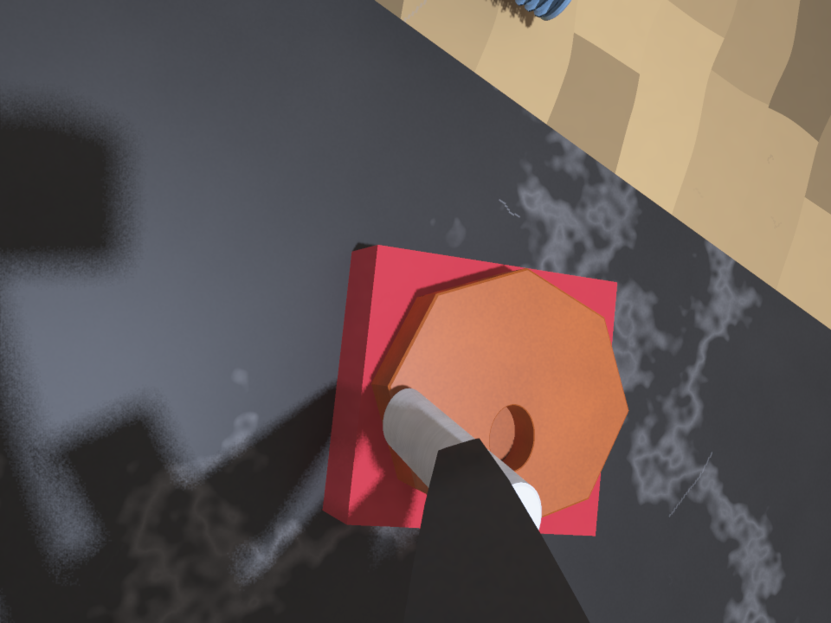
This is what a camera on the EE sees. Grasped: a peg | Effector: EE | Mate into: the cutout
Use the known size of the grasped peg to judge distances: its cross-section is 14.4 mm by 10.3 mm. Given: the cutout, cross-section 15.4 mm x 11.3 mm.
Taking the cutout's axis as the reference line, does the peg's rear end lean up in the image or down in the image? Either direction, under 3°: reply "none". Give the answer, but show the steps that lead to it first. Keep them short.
Leading end at (404, 418)
10 mm back along its center line: (421, 435)
If it were straight, that would be at (419, 422)
The difference has a component of 11.5 px down in the image
At about 4.85 px/mm, that's 11.5 / 4.85 = 2.4 mm
Its rear end leans asin(2.4 / 10) = 14° that way, so its leading end points up in the image
Answer: down
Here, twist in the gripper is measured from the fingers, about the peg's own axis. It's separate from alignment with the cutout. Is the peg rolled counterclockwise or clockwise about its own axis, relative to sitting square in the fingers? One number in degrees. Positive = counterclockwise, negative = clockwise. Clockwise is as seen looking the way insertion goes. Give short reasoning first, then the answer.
Across its leading end, its midline runs from (400, 447) to (408, 390)
Square in the fingers, that would run from (413, 443) to (394, 393)
So it's rolled about 28° clockwise
Answer: -28
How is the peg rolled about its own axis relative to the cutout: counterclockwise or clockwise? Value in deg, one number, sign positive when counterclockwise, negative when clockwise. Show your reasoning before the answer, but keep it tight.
Across its leading end, its midline runs from (400, 447) to (408, 390)
Matched to the cutout, that would run from (398, 447) to (410, 390)
So it's rolled about 4° counterclockwise
Answer: 4
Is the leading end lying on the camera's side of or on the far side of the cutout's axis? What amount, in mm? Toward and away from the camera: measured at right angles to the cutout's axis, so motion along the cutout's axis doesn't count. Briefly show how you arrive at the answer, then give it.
Leading end at (404, 418), cutout at (512, 438)
Gap along the axis ≈ 2.4 mm
Pushed straight in, it lands at (401, 418)
Its miss has a component of 112.7 px towards the camera
Scale that way ≈ 4.09 px/mm
Offset = 112.7 / 4.09 = 27.6 mm
Answer: camera's side, 27.6 mm
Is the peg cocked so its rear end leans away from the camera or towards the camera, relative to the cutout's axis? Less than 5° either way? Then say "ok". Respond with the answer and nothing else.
away
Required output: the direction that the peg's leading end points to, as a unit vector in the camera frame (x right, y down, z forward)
[-0.37, -0.22, 0.90]
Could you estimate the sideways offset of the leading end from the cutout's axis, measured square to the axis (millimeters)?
27.6 mm
